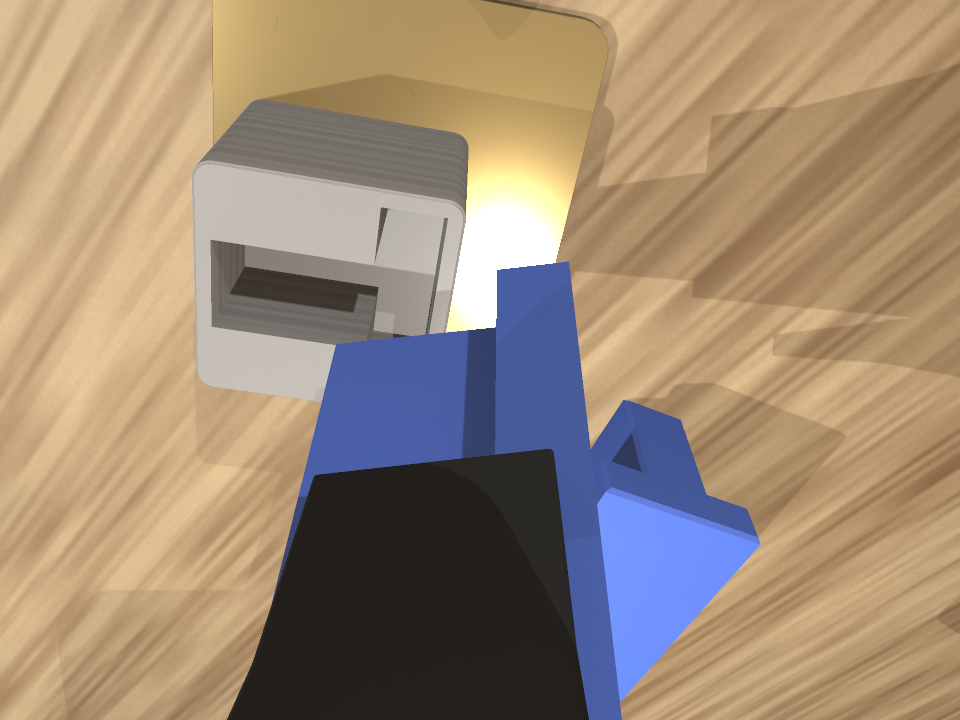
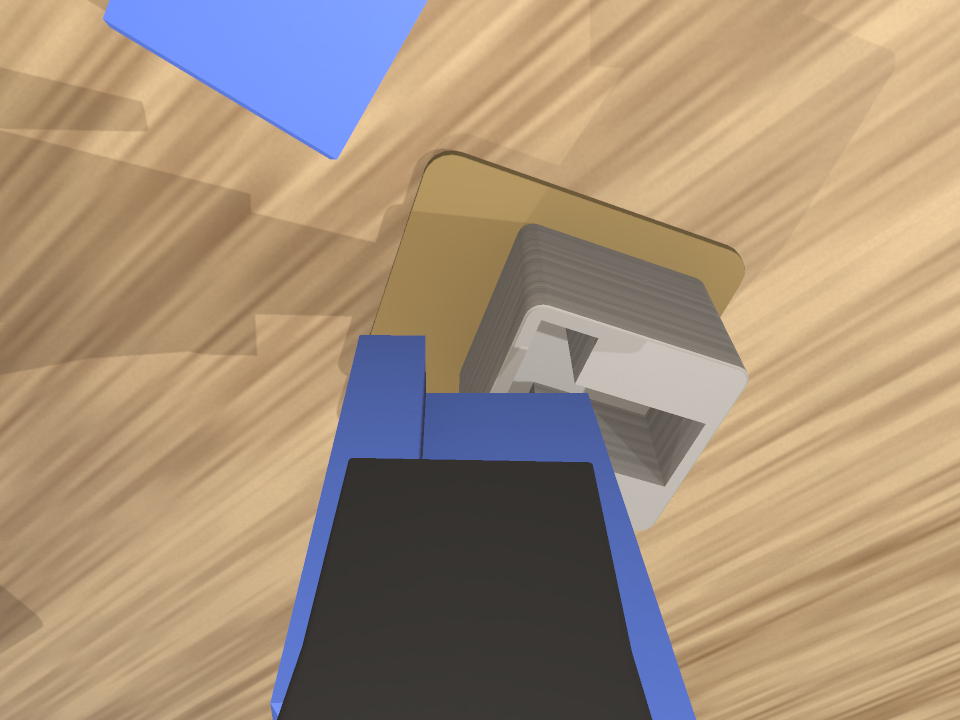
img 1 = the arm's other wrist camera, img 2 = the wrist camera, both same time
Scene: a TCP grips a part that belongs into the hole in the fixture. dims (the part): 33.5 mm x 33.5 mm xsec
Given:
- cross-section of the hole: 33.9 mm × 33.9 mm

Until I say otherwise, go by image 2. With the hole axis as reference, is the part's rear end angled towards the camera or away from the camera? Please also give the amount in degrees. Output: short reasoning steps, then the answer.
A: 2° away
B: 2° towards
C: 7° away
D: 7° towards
If it were straight, the part would be seen about 38° from end-on
It's seen about 31° from end-on
Its rear end leans 38 - 31 = 7° towards the camera, so its leading end points away from the camera
So: D
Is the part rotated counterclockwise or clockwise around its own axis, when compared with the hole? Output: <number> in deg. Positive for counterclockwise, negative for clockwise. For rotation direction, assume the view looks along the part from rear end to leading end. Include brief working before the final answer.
Across its leading end, its midline runs from (370, 432) to (577, 432)
Matched to the hole, that would run from (374, 403) to (570, 460)
So it's rolled about 19° counterclockwise
So: +19
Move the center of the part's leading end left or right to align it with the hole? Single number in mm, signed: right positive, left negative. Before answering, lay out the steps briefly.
Leading end at (474, 432), hole at (595, 430)
Gap along the axis ≈ 11.3 mm
Pushed straight in, it lands at (475, 390)
Its miss has a component of 116.2 px left
Scale that way ≈ 5.96 px/mm
Offset = 116.2 / 5.96 = 19.5 mm
So: +19.5
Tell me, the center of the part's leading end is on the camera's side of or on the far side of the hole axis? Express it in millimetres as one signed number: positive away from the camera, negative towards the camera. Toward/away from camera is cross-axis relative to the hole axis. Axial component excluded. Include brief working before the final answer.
Image 2: leading end at (474, 432), hole at (595, 430)
Image 1: leading end at (461, 367), hole at (322, 301)
Let g be the gap along the axis, d the offset away from image 2's camera, and s the offset to the right in image 2
s ≈ -19.5 mm
In image 2 it looks -2.7 mm out along the axis: 0.63 g + 0.77 d + 0.09 s = -2.7
In image 1 it looks 2.5 mm out along the axis: 0.51 g - 0.67 d + 0.53 s = 2.5
Solving: g = 11.4 mm, d = -10.5 mm
So: -10.5
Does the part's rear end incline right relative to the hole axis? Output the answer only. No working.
Yes
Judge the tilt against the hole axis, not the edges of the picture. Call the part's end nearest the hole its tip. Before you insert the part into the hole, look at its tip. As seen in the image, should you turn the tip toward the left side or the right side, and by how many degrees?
The right side, 3 degrees
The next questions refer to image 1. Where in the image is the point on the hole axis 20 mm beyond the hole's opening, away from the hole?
(297, 374)
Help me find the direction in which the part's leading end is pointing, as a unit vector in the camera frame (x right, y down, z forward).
[0.03, -0.65, 0.76]
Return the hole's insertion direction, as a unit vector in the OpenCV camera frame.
[0.01, -0.55, 0.83]
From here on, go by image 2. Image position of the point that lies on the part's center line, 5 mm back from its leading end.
(475, 450)
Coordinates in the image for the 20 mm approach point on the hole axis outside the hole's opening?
(611, 512)
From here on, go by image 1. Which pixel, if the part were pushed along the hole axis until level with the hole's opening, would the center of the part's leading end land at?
(463, 327)
